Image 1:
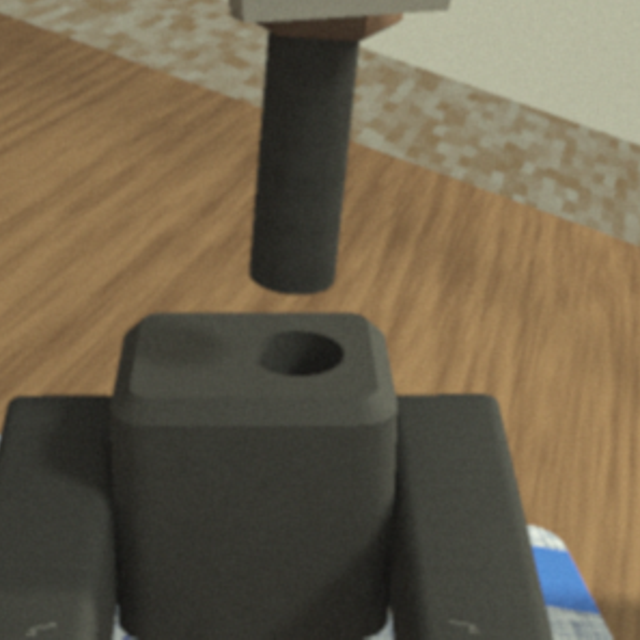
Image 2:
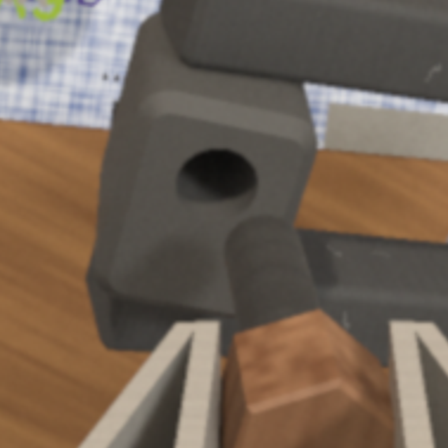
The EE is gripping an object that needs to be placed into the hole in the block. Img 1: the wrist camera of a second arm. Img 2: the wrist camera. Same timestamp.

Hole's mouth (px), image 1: (298, 352)
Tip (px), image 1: (291, 275)
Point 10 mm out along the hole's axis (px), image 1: (299, 263)
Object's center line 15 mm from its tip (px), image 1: (305, 129)
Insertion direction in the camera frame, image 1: [-0.01, 0.95, 0.30]
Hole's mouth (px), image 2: (216, 184)
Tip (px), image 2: (262, 249)
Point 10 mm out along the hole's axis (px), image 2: (221, 229)
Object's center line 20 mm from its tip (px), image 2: (286, 348)
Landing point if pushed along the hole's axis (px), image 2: (255, 199)
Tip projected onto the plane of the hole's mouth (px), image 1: (290, 376)
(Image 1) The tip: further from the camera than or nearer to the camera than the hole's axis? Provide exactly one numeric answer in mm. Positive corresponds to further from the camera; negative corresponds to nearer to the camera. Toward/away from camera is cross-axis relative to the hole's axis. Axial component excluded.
-4.8
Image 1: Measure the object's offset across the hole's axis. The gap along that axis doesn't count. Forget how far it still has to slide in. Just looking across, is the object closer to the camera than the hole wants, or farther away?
closer
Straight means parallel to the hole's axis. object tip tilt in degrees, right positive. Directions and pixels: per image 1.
-4.1
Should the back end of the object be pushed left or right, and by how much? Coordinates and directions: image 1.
Left, 4.1°
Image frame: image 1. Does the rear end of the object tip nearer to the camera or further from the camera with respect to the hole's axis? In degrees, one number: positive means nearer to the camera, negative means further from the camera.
1.0
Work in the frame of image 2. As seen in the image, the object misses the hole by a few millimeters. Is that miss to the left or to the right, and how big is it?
To the right, 4.1 mm
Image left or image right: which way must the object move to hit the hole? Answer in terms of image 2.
Image left
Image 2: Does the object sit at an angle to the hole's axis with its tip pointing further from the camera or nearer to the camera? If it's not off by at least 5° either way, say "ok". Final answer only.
ok
